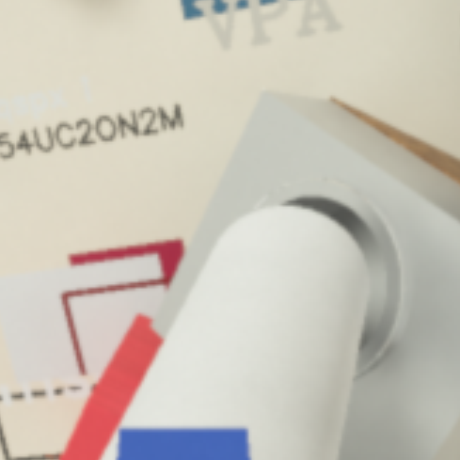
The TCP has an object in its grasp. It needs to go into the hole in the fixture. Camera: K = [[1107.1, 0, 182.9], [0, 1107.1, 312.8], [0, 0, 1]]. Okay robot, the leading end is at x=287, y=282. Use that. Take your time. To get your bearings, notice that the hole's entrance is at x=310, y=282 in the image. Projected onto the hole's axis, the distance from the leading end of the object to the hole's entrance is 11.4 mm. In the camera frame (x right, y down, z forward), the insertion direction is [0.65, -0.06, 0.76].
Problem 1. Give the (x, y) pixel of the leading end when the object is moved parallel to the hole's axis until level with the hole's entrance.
x=320, y=280

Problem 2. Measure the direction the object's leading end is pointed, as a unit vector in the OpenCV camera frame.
[0.23, -0.43, 0.87]

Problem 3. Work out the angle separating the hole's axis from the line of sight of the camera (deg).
34 deg

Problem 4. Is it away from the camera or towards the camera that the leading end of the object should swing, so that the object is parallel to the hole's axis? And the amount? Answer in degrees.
Towards, 24 deg

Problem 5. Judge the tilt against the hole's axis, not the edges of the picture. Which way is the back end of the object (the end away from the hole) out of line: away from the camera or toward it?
Toward it

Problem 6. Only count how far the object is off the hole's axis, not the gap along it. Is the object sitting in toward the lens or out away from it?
in

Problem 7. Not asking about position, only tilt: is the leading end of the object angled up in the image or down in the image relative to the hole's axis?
Up

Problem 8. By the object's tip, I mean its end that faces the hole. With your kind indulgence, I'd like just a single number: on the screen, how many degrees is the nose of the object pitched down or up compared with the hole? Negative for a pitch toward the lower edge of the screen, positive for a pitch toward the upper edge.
+23°

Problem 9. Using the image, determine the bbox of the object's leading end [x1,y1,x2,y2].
[208, 206, 369, 354]

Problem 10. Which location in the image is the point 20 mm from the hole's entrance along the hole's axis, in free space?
x=251, y=287
